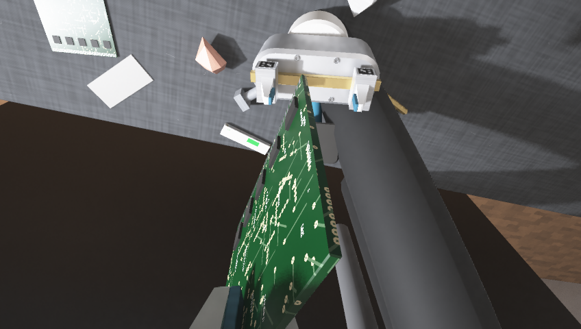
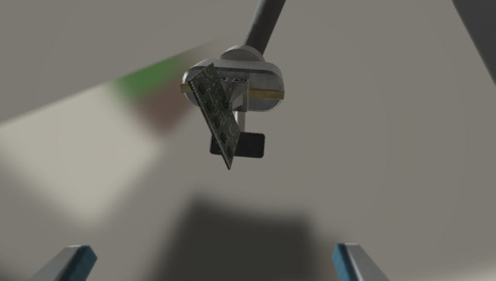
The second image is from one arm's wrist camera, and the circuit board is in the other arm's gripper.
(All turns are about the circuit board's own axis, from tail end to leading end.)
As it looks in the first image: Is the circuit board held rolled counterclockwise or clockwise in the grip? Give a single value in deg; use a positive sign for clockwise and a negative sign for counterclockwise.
22
